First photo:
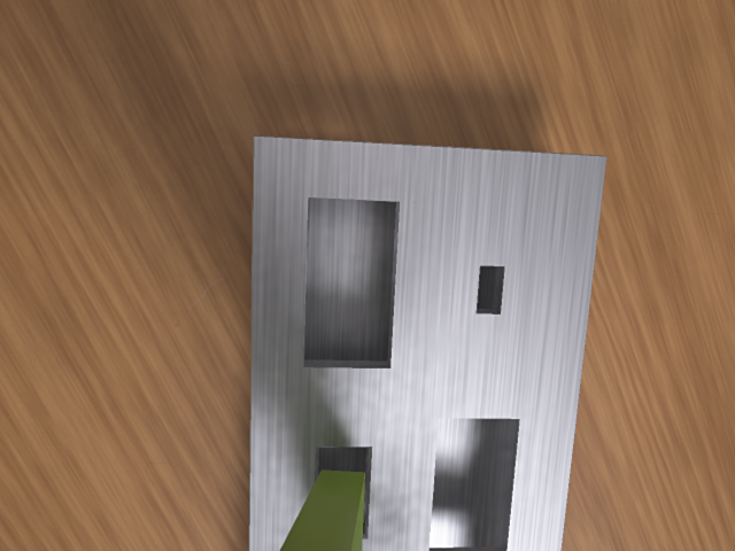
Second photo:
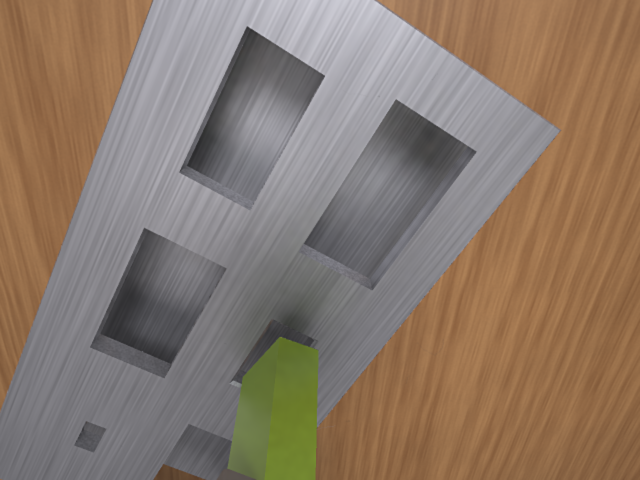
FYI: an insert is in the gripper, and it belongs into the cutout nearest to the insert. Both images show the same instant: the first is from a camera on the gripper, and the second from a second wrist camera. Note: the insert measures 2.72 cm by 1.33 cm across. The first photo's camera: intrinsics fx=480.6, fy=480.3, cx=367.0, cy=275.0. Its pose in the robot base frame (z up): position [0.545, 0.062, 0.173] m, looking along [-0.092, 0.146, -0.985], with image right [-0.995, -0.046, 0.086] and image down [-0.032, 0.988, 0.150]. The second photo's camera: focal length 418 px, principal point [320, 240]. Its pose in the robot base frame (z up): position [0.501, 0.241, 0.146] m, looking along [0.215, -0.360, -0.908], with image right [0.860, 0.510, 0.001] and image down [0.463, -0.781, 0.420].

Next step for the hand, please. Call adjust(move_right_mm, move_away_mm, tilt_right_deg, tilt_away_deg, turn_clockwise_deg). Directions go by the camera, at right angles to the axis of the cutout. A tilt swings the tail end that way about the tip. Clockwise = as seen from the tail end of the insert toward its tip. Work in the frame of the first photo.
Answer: adjust(0.7, -4.9, 7, 17, 0)
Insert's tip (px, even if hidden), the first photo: [341, 517]
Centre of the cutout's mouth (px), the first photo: [342, 493]
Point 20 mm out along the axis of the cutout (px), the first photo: [344, 537]
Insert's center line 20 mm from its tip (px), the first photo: [333, 545]
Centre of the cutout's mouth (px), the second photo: [272, 362]
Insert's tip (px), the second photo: [279, 362]
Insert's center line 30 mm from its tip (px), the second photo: [269, 462]
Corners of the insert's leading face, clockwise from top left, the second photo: [280, 336], [315, 349], [277, 384], [245, 374]
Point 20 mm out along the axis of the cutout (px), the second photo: [265, 410]
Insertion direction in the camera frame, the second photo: [0.00, -0.42, 0.91]
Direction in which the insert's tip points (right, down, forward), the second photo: [0.02, -0.68, 0.73]
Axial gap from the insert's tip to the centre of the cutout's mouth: 4.6 mm
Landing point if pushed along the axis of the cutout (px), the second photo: [280, 353]
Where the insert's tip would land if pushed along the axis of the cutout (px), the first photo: [340, 508]
